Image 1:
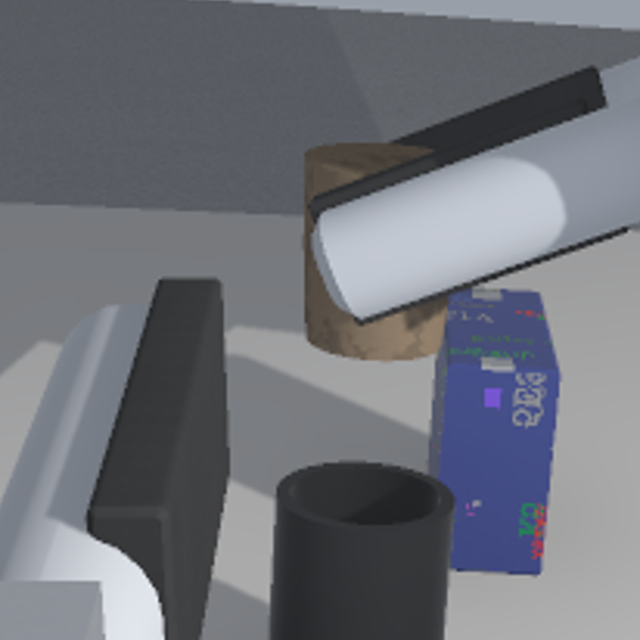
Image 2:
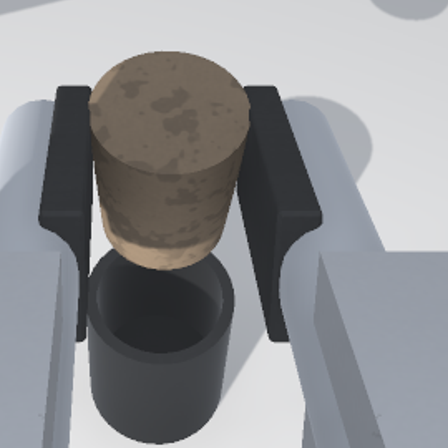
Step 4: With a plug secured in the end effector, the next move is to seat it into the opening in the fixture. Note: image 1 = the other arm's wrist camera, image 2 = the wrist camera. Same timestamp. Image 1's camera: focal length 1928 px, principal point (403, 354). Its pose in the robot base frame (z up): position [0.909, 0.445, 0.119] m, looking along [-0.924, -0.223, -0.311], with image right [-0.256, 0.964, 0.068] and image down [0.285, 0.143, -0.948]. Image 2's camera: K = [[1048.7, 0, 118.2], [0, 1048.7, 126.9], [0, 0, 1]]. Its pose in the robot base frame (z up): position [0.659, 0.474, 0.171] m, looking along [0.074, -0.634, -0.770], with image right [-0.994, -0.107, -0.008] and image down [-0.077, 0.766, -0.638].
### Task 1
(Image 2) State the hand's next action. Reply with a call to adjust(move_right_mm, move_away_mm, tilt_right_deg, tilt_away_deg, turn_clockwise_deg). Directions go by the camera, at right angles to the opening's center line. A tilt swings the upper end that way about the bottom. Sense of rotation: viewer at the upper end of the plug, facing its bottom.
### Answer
adjust(0.0, -0.3, 0, 0, 0)
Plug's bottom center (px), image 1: (373, 339)
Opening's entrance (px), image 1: (365, 494)
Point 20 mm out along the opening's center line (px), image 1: (374, 361)
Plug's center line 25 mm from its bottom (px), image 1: (385, 162)
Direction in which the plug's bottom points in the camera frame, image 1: [-0.07, 0.95, 0.30]
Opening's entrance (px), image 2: (159, 296)
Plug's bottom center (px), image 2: (163, 217)
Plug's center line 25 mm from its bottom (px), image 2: (169, 111)
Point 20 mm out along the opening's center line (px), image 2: (162, 230)
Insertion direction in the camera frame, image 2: [0.01, 0.64, 0.77]
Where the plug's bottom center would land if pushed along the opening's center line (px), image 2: (159, 294)
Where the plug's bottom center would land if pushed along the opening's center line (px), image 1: (363, 494)
